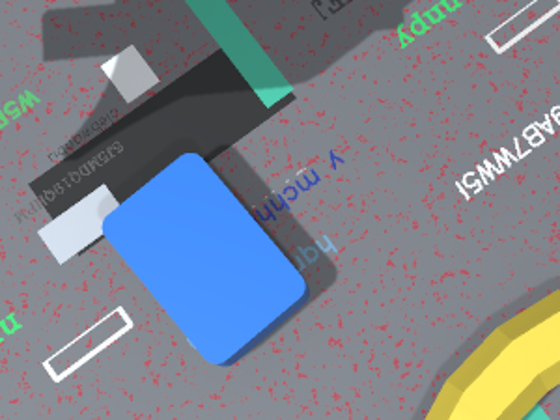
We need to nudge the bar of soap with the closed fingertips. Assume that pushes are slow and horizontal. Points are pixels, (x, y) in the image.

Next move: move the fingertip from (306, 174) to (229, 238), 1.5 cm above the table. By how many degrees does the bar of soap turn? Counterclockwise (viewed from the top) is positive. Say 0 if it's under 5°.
0
